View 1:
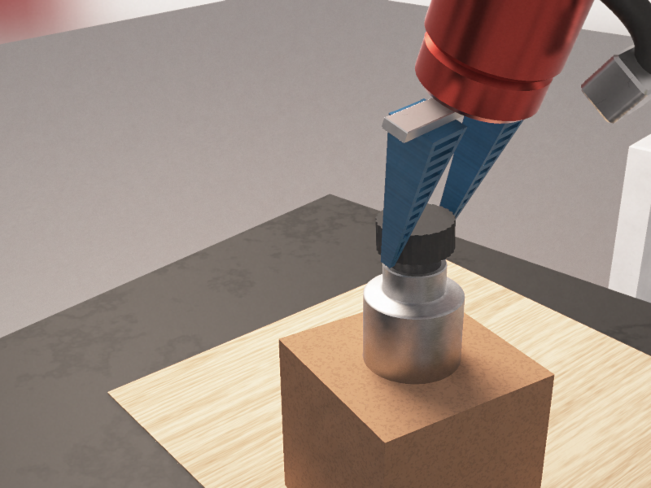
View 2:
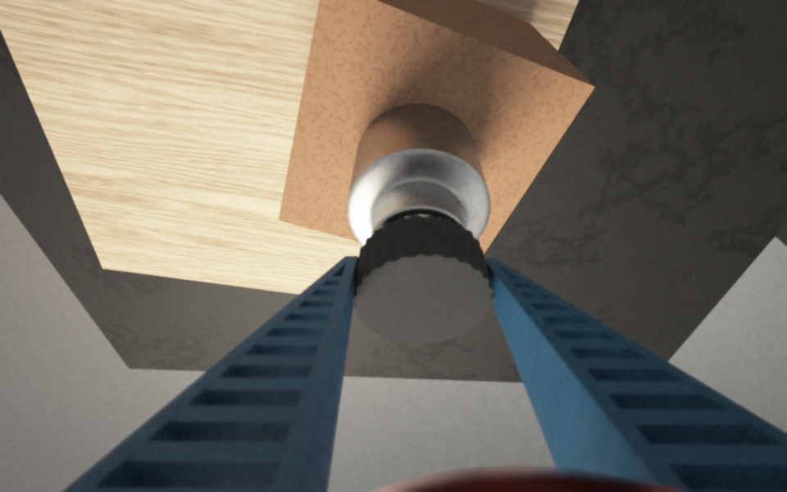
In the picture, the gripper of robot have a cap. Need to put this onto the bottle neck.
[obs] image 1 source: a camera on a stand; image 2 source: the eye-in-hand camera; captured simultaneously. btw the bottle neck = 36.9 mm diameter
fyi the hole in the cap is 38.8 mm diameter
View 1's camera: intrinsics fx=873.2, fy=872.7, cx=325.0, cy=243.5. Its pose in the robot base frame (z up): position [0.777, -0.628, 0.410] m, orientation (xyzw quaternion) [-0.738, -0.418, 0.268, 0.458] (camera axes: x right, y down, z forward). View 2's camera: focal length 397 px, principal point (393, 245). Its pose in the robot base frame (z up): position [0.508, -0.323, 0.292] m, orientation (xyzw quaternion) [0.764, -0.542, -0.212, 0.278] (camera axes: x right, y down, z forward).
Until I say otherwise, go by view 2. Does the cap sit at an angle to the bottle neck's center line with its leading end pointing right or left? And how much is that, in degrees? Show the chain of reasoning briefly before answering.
Leading end at (420, 264)
10 mm back along its center line: (421, 286)
If it were straight, that would be at (421, 285)
The difference has a component of 0.6 px right
At about 2.99 px/mm, that's 0.6 / 2.99 = 0.2 mm
Its back end leans asin(0.2 / 10) = 1° that way, so its leading end points left
Answer: left, 1°
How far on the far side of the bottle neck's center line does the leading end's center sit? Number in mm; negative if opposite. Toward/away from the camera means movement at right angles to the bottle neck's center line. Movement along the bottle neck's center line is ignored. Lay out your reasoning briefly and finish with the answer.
View 2: leading end at (420, 264), bottle neck at (419, 247)
View 1: leading end at (415, 247), bottle neck at (414, 261)
Let g be the gap along the axis, d the offset away from view 2's camera, and s the offset to the right in view 2
s ≈ 0.0 mm
In view 2 it looks 6.1 mm out along the axis: 0.66 g + 0.75 d = 6.1
In view 1 it looks 0.0 mm across the axis (right is positive): -0.86 d - 0.5 s = 0.0
Solving: g = 9.2 mm, d = 0.0 mm
Answer: 0.0
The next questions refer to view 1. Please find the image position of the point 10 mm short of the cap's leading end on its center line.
(415, 231)
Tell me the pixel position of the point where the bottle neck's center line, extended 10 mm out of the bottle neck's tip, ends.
(415, 246)
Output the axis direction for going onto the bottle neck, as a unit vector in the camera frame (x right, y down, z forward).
[0.01, 0.90, 0.44]
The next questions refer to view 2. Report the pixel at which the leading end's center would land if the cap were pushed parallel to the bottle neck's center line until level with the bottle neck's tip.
(419, 247)
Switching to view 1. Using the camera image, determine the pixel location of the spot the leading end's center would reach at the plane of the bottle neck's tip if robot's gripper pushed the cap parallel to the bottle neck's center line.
(414, 261)
